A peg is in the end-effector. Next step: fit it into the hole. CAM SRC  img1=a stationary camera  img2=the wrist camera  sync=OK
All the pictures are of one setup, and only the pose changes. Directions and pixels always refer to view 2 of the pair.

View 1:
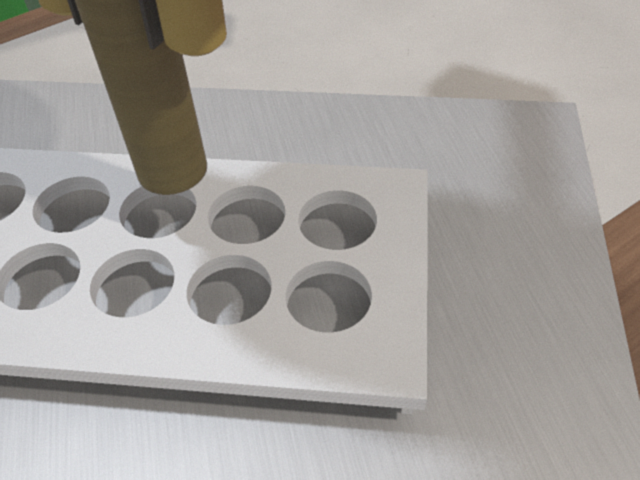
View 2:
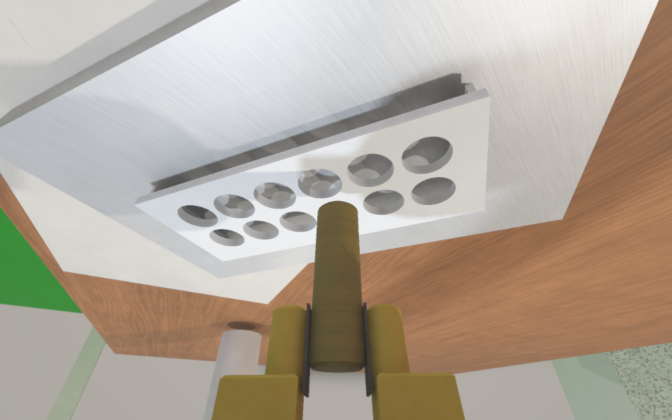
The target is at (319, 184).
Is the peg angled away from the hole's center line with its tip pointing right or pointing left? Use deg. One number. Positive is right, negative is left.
0
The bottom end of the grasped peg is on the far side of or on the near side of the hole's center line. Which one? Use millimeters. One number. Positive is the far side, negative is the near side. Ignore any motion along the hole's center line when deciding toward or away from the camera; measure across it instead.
-1.6
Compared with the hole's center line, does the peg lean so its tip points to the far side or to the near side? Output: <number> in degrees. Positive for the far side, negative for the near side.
0
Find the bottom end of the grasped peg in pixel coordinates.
(337, 211)
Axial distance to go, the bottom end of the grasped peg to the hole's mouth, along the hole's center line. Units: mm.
18.0 mm

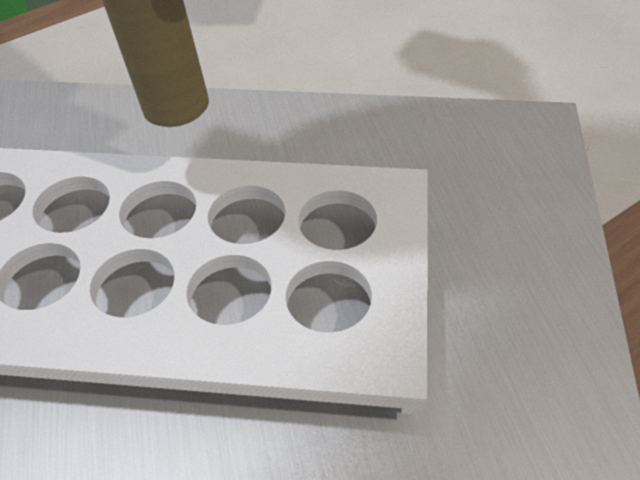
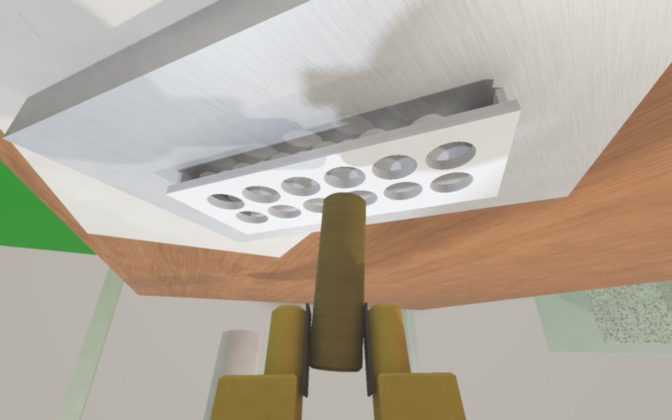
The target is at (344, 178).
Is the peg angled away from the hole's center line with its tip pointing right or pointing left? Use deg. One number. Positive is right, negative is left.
4
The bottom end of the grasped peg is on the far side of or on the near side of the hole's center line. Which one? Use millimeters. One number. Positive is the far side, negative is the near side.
-19.0
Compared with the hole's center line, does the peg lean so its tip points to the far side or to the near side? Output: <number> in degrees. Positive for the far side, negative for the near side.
1
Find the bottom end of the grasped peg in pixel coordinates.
(344, 201)
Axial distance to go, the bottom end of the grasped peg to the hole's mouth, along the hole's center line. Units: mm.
23.3 mm

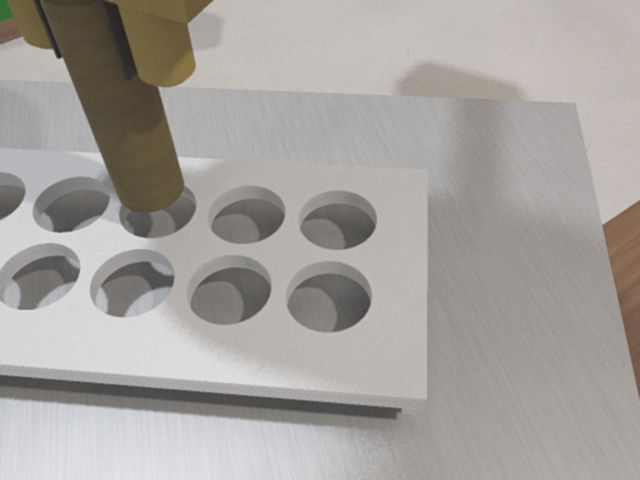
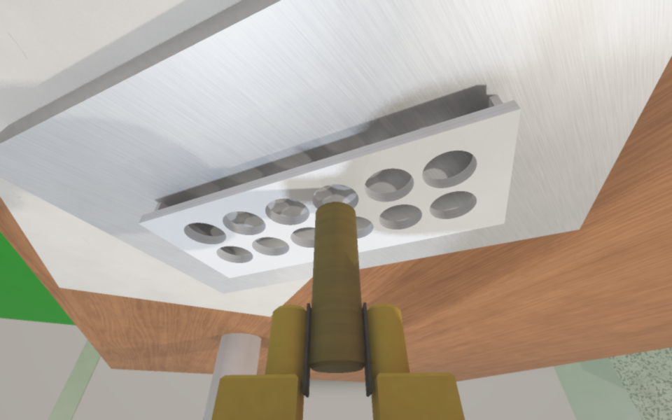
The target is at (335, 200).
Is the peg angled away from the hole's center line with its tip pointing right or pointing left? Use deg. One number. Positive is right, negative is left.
0
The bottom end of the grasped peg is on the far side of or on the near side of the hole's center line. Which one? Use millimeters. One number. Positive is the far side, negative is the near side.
0.0
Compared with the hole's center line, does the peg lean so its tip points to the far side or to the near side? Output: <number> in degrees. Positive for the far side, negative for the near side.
0
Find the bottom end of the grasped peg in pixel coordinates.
(335, 212)
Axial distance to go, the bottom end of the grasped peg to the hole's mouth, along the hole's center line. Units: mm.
7.7 mm
